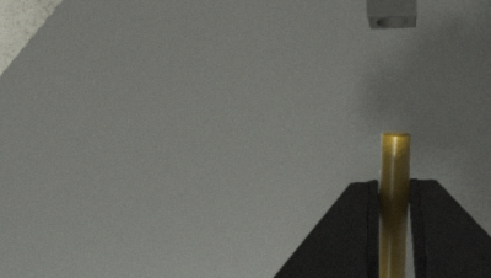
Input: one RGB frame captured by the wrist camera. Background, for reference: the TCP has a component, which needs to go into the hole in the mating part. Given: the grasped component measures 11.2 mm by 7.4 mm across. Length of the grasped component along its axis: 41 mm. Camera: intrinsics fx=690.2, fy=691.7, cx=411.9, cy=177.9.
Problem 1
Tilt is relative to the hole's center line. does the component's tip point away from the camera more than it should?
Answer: no

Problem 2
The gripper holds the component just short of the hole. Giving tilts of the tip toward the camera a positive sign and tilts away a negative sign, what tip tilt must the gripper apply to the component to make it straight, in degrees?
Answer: -8.3°

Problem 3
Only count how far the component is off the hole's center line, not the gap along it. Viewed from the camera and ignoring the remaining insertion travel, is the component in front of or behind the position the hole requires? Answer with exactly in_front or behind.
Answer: behind

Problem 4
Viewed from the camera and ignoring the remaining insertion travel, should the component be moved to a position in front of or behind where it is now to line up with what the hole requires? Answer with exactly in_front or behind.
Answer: in_front

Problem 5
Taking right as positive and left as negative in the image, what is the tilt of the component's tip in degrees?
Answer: 4.3°

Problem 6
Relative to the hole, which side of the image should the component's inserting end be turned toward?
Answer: Left

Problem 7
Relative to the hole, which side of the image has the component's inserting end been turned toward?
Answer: Right
